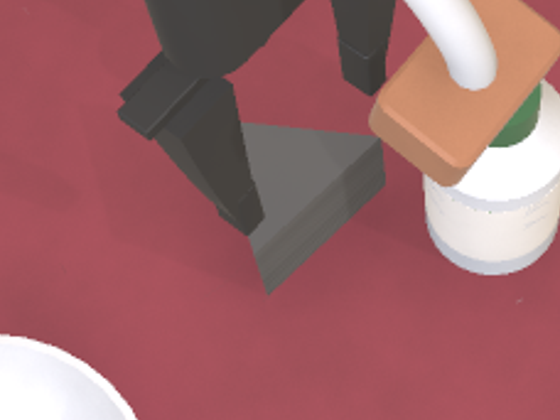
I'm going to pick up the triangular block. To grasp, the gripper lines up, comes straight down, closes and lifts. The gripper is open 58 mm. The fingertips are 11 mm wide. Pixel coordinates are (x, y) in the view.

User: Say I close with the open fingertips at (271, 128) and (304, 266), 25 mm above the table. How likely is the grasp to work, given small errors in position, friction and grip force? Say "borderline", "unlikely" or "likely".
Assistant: borderline
